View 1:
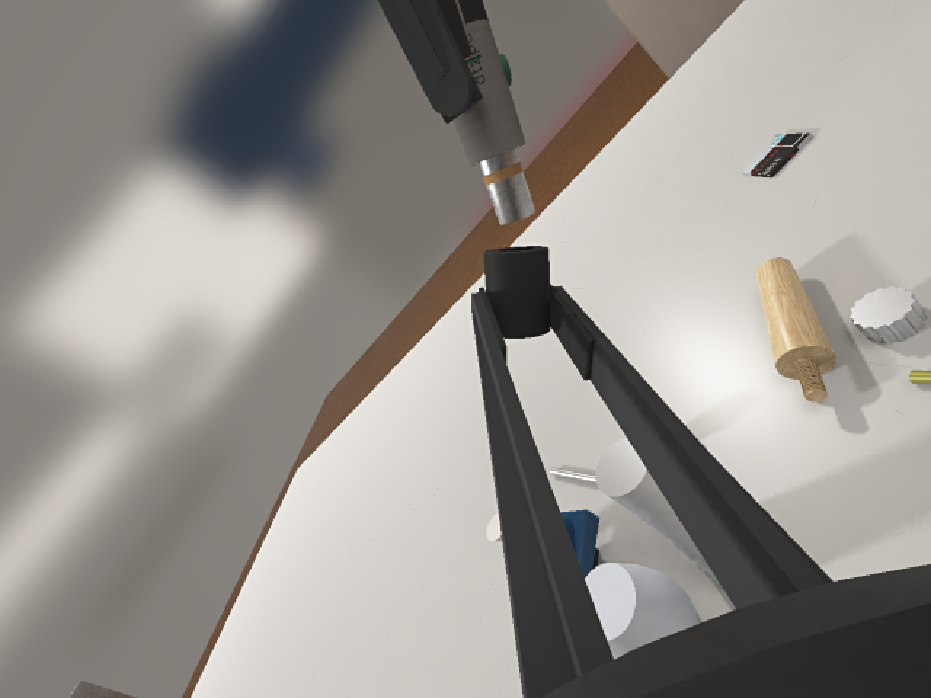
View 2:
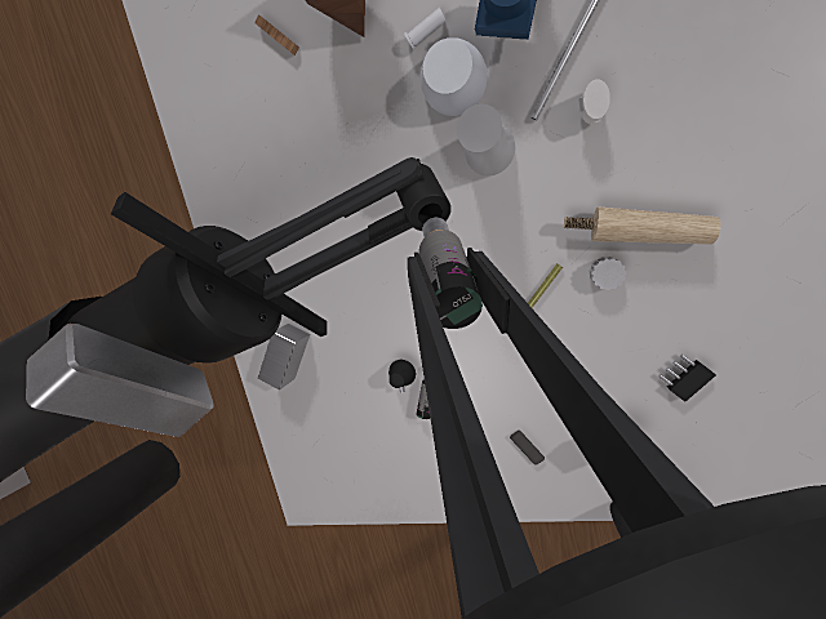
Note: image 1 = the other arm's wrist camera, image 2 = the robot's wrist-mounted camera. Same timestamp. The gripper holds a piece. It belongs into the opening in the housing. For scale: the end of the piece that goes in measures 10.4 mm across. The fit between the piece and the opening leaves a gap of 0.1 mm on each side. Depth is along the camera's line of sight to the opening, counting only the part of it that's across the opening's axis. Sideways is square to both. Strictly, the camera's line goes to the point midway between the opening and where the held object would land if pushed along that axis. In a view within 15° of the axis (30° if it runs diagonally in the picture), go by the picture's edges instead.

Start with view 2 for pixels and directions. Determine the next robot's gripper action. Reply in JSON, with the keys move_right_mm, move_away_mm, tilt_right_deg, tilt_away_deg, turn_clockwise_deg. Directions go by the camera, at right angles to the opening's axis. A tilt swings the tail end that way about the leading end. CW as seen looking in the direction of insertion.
{"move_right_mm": 0.8, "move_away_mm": -0.7, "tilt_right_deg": 5, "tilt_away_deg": 17, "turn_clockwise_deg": 0}
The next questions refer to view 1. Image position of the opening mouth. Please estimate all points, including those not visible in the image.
(516, 249)
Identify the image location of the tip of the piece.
(517, 218)
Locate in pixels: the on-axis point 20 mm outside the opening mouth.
(513, 174)
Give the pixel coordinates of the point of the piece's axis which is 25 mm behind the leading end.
(487, 125)
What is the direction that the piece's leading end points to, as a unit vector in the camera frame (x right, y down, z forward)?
[0.36, 0.87, 0.34]
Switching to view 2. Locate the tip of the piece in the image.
(435, 228)
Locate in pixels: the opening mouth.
(430, 214)
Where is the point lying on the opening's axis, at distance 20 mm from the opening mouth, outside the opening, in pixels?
(445, 245)
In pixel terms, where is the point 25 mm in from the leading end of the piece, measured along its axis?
(443, 260)
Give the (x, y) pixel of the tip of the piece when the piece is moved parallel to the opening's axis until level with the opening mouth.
(429, 216)
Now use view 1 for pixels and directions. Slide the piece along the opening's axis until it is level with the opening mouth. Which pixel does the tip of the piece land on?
(518, 249)
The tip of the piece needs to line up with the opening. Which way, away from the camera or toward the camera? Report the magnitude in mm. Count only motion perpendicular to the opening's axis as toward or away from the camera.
0.8 mm away
